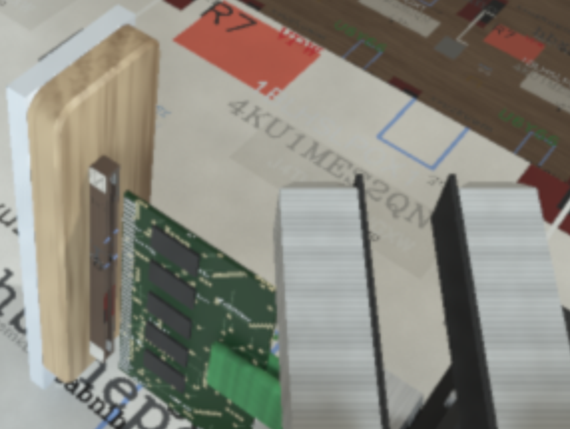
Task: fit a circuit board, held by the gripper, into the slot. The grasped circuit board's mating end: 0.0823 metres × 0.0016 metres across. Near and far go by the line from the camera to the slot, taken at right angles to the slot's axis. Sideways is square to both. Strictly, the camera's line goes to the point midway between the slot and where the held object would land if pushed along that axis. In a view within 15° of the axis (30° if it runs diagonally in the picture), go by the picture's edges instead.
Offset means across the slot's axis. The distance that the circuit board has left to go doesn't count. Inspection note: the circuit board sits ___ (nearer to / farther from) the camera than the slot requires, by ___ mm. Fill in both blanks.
Farther from, 2.8 mm

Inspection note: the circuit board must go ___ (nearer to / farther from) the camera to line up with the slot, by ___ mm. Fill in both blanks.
Nearer to, 2.8 mm

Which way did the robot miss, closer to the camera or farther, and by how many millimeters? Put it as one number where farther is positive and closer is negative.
+2.8 mm

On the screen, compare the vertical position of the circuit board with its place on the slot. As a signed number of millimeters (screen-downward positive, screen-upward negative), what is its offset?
+1.1 mm

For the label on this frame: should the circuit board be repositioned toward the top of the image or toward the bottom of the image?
Top

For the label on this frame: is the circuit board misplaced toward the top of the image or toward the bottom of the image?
Bottom
